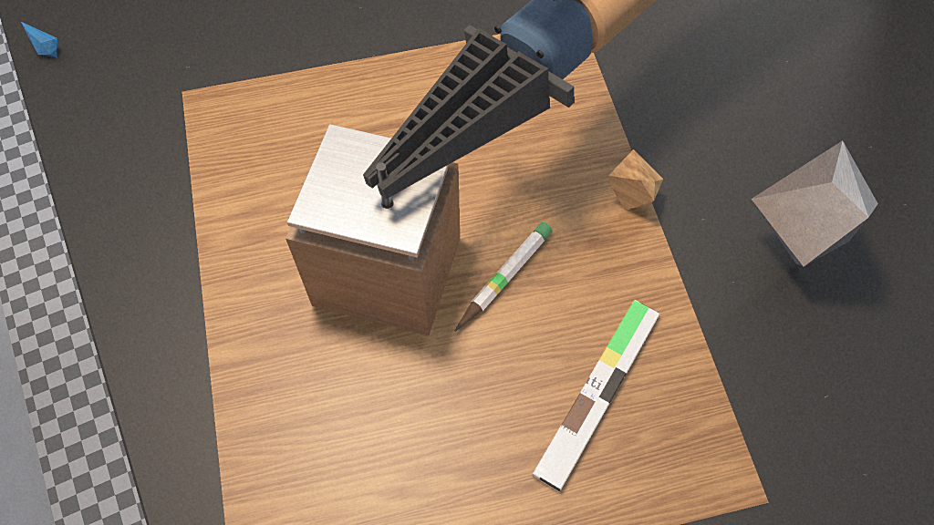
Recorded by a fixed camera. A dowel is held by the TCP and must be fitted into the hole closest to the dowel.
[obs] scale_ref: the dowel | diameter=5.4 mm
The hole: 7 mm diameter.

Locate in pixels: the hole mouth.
(387, 203)
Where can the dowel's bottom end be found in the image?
(386, 201)
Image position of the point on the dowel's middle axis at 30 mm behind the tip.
(381, 173)
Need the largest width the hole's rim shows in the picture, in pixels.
12 px
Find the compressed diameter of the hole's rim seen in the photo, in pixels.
10 px
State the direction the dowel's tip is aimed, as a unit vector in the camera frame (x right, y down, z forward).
[0.00, 0.47, 0.88]
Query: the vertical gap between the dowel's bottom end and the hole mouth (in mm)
1.0 mm
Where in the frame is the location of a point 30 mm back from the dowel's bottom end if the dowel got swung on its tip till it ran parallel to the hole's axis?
(381, 173)
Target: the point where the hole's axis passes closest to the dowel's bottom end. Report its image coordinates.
(387, 202)
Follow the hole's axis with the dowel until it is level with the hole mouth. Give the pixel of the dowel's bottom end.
(386, 202)
